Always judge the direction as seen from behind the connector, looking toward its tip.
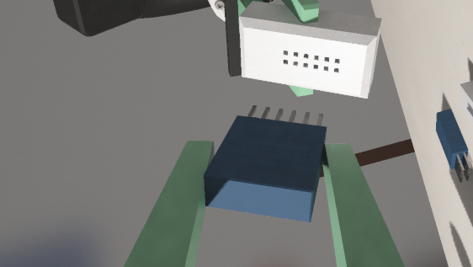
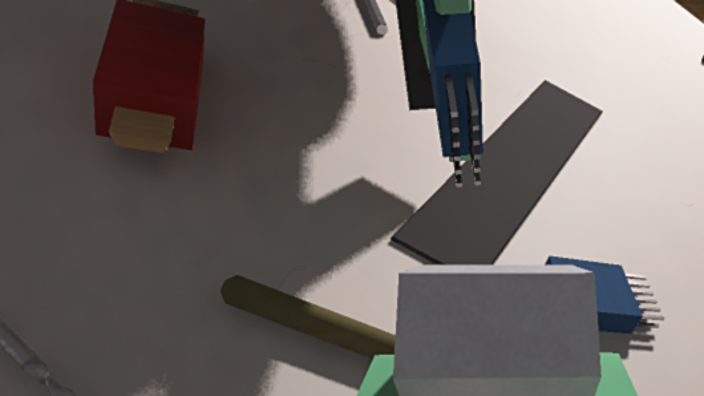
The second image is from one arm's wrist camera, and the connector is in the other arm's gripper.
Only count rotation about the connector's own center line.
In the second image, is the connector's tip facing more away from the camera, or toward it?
Toward
